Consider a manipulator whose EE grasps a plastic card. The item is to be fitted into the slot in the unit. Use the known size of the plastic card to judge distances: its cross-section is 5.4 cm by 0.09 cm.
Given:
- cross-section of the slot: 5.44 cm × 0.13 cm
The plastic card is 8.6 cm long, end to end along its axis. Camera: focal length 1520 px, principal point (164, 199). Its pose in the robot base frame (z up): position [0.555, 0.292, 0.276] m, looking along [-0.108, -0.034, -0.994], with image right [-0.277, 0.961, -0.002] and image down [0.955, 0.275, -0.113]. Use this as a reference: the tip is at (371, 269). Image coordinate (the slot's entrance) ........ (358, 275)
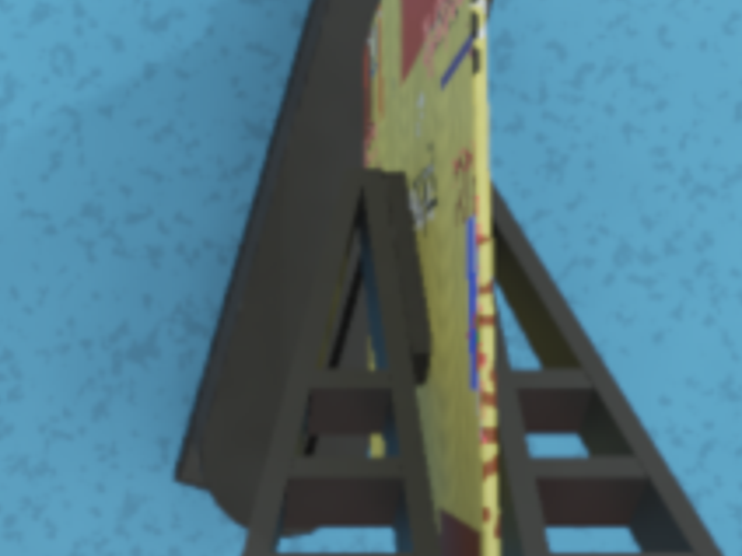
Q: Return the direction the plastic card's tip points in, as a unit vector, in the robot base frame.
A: [-0.01, 0.05, -1.00]

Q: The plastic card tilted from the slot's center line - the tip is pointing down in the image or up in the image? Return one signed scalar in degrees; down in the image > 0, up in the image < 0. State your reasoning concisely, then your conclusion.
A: Tip at (371, 269)
50 mm back along its center line: (418, 226)
If it were straight, that would be at (447, 230)
The difference has a component of 4.3 px up in the image
At about 11.36 px/mm, that's 4.3 / 11.36 = 0.4 mm
Its rear end leans asin(0.4 / 50) = 0° that way
Final answer: 0

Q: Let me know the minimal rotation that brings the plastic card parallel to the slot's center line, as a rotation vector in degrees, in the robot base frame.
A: [-3, 0, 0]

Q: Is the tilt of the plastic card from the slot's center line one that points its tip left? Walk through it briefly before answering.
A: Tip at (371, 269)
50 mm back along its center line: (418, 226)
If it were straight, that would be at (447, 230)
The difference has a component of 28.4 px left
At about 11.43 px/mm, that's 28.4 / 11.43 = 2.5 mm
Its rear end leans asin(2.5 / 50) = 3° that way, so its tip points right
Final answer: No

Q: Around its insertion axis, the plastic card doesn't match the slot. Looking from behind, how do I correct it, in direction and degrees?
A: Clockwise by 16°

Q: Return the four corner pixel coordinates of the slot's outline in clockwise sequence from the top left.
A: (408, 80), (418, 82), (307, 475), (297, 473)

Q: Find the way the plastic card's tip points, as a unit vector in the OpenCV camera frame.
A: [0.05, 0.12, 0.99]

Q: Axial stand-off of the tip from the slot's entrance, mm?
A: Can't tell exactly from nearly end-on: probably 0 to 17 mm. A side view would settle it.

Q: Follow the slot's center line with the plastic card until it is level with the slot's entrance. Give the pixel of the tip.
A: (360, 274)
